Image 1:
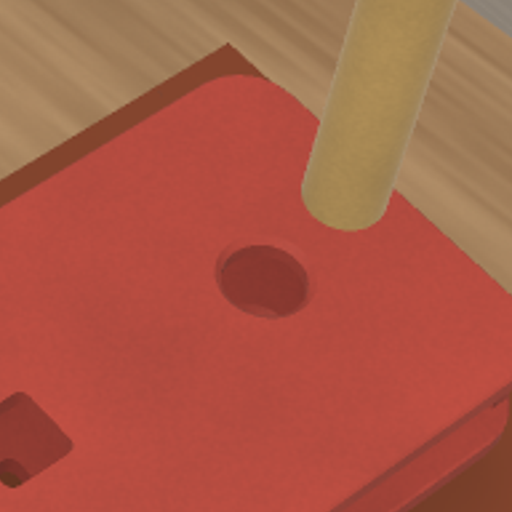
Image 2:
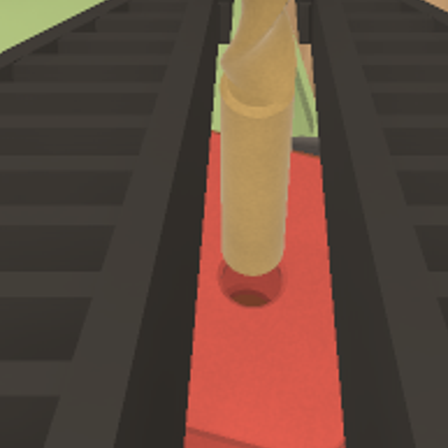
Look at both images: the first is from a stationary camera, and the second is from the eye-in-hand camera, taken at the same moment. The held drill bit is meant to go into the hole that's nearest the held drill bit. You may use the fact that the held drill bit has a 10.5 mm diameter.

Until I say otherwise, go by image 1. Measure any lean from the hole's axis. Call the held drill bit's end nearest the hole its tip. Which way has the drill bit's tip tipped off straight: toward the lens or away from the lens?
Away from the lens, by 2.9°.
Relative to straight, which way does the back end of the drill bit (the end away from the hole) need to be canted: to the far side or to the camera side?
Far side
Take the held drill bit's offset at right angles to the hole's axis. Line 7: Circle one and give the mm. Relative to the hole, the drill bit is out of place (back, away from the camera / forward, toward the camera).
Forward, toward the camera, 3.8 mm
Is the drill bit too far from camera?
No
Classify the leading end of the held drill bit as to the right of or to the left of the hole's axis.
right
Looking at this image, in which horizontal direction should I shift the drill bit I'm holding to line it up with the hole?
To the left.
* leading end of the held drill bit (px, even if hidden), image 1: (342, 199)
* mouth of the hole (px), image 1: (265, 276)
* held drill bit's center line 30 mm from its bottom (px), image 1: (391, 47)
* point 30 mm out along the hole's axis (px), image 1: (304, 128)
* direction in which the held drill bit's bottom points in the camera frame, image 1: [-0.06, 0.57, 0.82]
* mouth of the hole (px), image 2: (252, 276)
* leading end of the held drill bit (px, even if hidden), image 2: (252, 249)
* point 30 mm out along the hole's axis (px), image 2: (262, 191)
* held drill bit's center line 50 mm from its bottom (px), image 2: (257, 81)
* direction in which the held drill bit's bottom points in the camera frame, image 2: [-0.02, 0.63, 0.78]
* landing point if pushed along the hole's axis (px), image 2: (245, 313)
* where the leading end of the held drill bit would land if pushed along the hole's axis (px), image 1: (310, 313)
